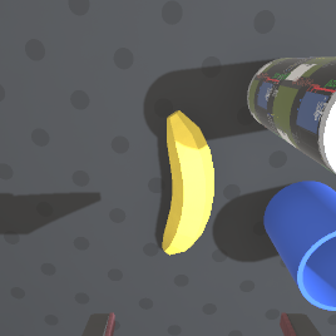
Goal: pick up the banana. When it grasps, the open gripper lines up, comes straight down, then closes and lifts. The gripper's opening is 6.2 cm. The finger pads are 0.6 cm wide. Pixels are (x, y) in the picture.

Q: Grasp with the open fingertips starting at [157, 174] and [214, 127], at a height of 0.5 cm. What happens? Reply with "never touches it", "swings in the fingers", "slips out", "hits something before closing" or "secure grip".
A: secure grip
